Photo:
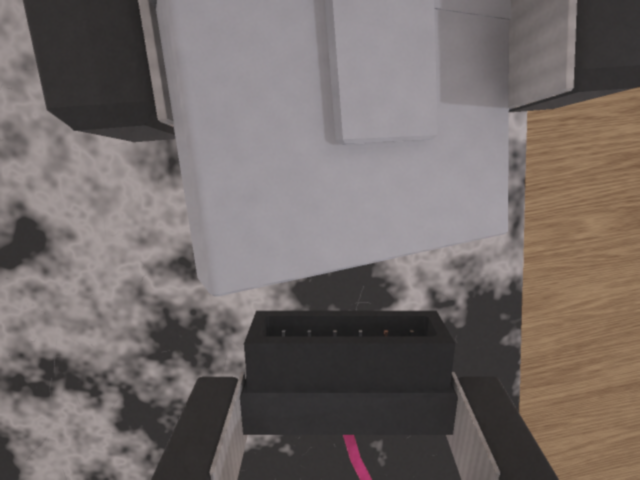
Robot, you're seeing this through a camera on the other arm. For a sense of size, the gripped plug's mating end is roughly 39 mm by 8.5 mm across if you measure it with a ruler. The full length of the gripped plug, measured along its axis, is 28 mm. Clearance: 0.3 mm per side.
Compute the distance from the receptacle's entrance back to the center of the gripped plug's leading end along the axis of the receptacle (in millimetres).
30.2 mm
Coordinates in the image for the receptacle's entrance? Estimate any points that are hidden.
(347, 325)
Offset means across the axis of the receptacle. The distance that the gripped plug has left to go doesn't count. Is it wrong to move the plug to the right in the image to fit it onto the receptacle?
Yes
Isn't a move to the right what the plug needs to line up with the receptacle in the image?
No
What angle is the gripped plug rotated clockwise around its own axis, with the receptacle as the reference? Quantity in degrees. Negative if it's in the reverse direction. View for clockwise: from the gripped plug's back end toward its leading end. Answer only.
-28
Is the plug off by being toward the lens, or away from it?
Toward the lens, 34.7 mm.
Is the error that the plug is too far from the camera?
No
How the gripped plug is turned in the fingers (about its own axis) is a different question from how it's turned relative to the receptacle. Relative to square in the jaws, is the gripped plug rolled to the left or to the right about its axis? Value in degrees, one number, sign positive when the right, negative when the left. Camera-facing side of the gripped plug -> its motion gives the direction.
23
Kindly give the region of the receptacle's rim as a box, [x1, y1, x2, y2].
[259, 315, 438, 336]
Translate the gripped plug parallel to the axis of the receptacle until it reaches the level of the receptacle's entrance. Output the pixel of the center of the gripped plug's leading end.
(362, 448)
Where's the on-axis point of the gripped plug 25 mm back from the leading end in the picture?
(355, 27)
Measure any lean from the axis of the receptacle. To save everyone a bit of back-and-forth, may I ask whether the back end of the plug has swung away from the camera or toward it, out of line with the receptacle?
Away
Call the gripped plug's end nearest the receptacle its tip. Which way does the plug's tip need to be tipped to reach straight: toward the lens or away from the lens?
Away from the lens, by 7°.
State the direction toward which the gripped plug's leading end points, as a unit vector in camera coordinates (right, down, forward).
[0.08, 0.98, 0.19]
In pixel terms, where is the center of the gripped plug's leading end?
(370, 253)
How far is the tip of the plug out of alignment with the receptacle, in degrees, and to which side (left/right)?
5 degrees, right
